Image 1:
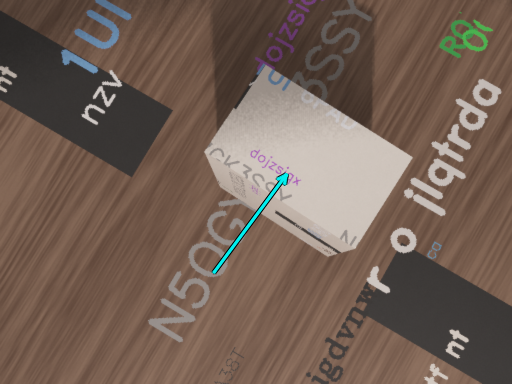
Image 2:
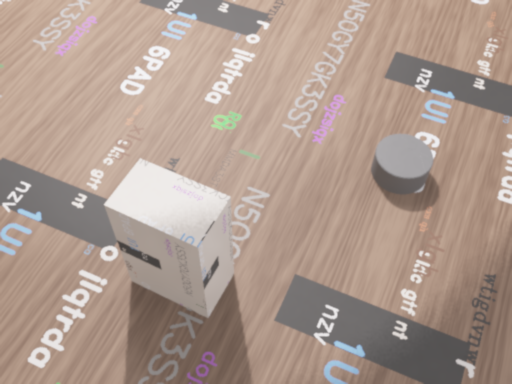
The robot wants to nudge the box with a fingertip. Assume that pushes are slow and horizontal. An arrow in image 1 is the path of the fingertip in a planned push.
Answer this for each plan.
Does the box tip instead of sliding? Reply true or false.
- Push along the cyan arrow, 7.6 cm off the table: true
